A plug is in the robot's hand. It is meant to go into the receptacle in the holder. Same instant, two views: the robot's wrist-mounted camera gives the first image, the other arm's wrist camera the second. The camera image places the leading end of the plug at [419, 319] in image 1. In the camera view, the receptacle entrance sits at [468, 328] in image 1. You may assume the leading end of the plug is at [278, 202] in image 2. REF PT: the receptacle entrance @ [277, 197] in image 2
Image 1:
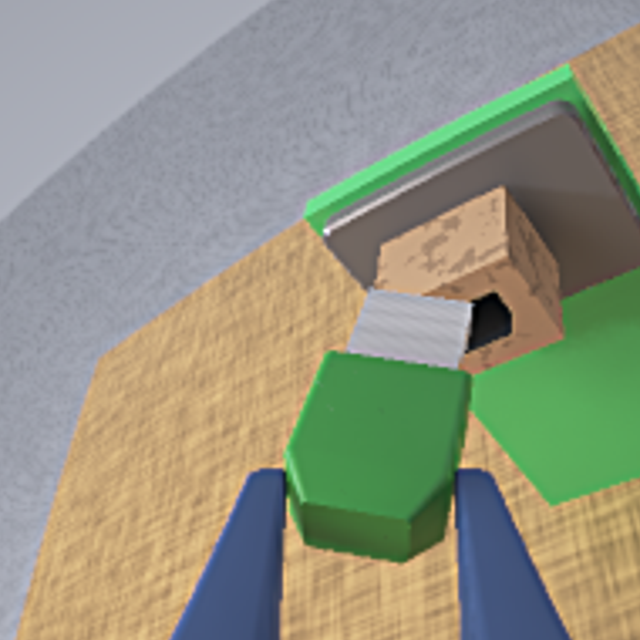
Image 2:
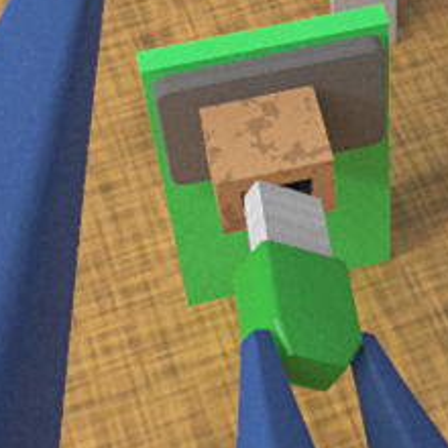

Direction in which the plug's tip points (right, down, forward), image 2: [-0.19, -0.64, 0.74]
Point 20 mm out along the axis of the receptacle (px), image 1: [466, 413]
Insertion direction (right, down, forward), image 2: [-0.25, -0.72, 0.64]
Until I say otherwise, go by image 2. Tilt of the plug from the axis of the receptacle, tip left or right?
Right
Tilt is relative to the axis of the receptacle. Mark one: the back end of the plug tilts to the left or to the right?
left
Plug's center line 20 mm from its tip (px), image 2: [291, 276]
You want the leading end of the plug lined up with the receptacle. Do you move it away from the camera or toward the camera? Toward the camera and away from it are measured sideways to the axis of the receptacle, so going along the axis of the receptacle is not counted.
Away
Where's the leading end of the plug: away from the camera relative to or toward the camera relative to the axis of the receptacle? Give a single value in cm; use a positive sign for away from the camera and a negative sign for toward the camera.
-1.23
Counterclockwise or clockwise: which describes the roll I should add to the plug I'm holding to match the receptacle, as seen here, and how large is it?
Counterclockwise, 36°.
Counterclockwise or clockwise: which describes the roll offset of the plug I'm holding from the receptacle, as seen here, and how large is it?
Clockwise, 36°.
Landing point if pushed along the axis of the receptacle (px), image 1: [422, 281]
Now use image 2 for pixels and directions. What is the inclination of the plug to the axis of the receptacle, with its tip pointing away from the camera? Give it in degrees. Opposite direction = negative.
8
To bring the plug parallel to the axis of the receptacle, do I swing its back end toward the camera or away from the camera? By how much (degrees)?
Away, 8 degrees
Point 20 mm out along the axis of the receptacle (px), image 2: [296, 273]
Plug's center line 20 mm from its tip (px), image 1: [393, 404]
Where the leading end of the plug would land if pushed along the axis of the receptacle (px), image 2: [269, 166]
